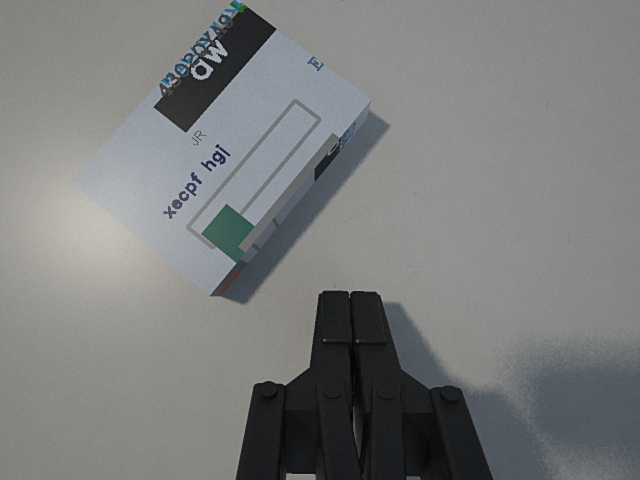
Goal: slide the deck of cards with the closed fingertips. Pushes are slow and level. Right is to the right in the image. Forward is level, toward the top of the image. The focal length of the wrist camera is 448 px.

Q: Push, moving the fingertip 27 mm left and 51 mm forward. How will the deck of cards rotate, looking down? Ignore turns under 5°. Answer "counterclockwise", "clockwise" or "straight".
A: counterclockwise

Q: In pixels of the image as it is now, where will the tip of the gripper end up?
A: [269, 172]

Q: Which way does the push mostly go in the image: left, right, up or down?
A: up

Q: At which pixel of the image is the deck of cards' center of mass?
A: [228, 148]

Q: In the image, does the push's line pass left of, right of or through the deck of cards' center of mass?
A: Right of it
